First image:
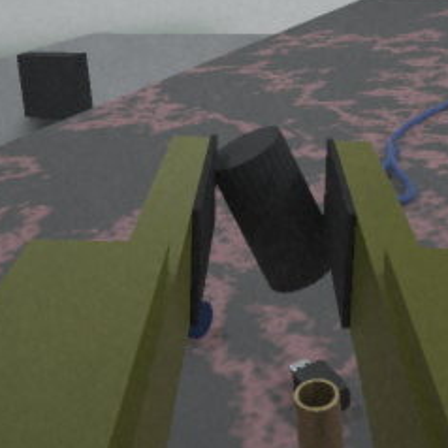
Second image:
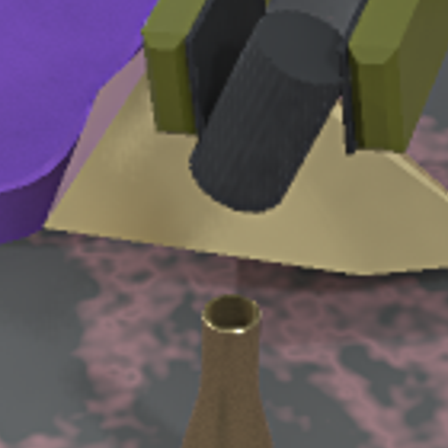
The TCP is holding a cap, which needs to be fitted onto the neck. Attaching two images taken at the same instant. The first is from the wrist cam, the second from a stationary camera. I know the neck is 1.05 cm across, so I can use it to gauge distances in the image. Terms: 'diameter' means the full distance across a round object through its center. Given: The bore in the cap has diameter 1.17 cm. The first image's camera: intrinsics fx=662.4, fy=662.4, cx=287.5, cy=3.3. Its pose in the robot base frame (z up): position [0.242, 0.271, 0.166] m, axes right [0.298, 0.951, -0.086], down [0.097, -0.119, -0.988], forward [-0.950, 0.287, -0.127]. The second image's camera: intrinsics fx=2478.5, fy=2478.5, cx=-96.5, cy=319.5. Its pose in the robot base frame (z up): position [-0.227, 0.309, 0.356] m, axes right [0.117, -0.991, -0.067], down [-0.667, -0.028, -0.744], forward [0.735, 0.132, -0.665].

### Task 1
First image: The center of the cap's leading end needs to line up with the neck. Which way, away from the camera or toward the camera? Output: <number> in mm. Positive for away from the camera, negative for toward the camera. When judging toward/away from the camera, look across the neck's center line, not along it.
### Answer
0.0
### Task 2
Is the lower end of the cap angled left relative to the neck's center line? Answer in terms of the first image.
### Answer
no
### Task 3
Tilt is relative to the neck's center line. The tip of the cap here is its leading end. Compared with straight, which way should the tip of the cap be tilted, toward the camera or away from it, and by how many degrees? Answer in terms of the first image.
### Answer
Toward the camera, 1.7°
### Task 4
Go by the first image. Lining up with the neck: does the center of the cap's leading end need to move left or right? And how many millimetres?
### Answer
right, 0.3 mm
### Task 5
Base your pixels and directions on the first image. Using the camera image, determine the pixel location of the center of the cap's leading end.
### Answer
(303, 265)
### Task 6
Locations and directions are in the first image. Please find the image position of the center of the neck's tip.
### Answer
(316, 394)
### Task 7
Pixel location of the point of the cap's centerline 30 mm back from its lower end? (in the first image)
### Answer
(245, 149)
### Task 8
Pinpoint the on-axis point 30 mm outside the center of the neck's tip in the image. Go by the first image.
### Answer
(305, 271)
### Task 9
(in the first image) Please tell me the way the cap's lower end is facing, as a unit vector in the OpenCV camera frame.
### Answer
[0.42, 0.89, 0.15]
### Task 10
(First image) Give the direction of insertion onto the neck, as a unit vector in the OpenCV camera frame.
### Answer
[0.09, 0.99, 0.13]
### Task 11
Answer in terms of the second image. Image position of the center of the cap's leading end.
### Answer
(237, 175)
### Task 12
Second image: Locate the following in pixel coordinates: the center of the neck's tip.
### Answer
(231, 312)
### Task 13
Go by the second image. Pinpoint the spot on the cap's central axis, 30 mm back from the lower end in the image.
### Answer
(304, 49)
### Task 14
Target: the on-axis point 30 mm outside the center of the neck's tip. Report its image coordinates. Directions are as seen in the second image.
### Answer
(235, 182)
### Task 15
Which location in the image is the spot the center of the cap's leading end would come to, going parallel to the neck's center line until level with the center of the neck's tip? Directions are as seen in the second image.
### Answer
(233, 313)
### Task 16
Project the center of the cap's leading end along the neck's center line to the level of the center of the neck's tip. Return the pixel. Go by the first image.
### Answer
(314, 394)
